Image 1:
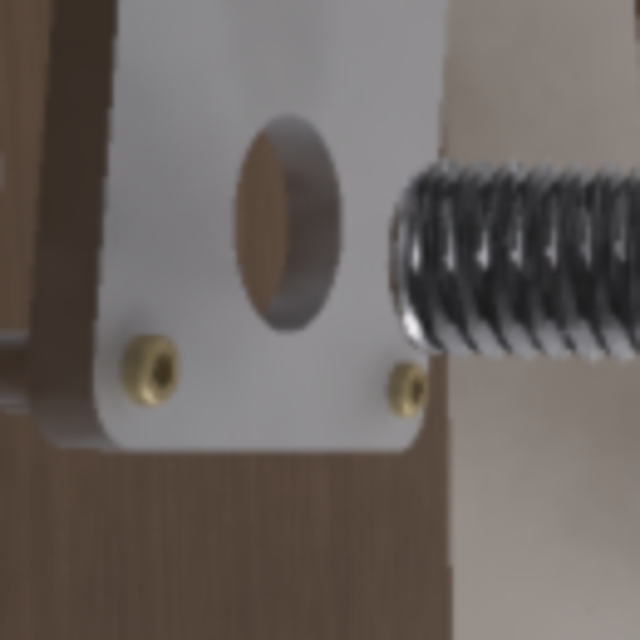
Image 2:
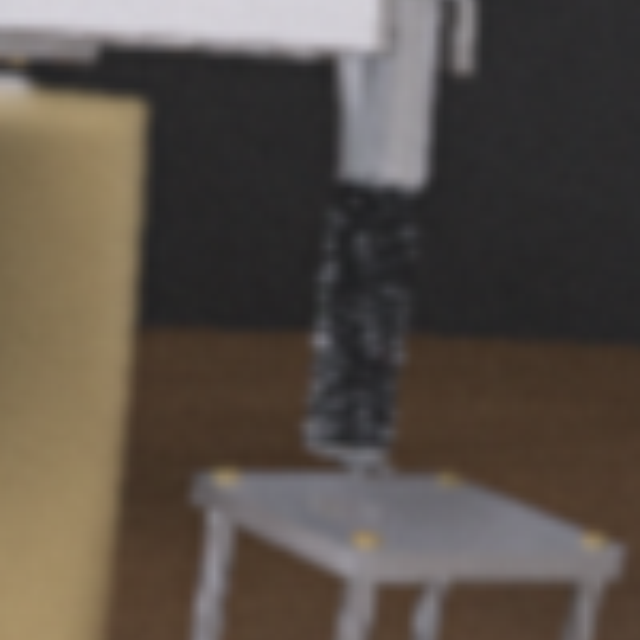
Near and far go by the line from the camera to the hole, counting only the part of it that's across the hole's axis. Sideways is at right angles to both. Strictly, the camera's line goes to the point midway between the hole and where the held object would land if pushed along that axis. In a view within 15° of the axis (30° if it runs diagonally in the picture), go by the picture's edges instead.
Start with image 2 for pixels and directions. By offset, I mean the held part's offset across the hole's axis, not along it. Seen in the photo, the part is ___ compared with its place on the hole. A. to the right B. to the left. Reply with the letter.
B

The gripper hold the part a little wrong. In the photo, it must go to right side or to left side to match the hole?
Right side

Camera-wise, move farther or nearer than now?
Farther

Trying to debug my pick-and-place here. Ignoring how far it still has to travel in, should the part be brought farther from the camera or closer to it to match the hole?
Farther
